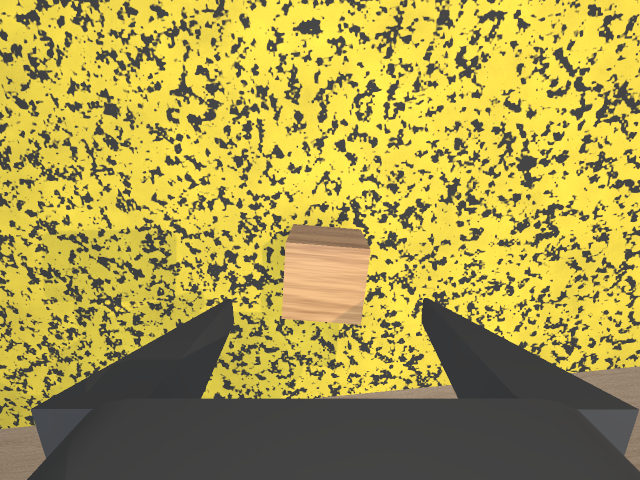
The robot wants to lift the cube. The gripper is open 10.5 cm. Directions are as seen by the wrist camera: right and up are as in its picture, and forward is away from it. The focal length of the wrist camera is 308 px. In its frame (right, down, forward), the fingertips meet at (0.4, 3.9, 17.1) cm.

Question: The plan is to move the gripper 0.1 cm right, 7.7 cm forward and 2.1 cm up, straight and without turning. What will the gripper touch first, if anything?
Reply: Nothing

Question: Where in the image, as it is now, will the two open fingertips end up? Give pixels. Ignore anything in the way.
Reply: (260, 262) and (391, 261)

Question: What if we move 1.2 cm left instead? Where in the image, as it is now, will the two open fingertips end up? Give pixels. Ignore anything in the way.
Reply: (211, 310) and (400, 309)

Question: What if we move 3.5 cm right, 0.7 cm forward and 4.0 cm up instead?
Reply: (297, 238) and (479, 236)
